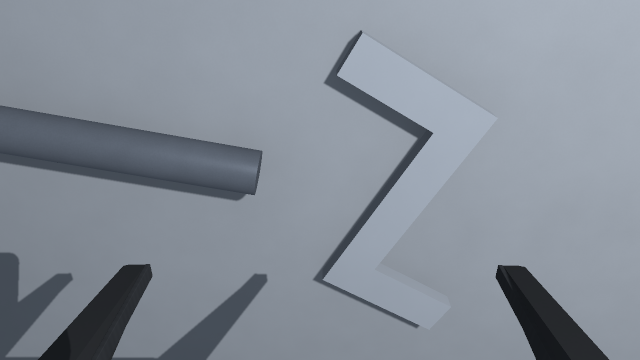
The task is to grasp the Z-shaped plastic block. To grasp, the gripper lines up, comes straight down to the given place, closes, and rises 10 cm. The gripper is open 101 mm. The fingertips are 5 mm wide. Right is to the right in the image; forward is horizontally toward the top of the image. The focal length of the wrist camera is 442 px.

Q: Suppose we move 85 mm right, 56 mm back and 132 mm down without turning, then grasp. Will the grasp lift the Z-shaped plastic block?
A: No

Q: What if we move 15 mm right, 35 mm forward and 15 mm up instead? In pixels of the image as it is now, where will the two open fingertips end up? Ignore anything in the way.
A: (168, 190) and (612, 191)

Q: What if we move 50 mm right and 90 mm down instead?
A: (322, 149) and (536, 149)
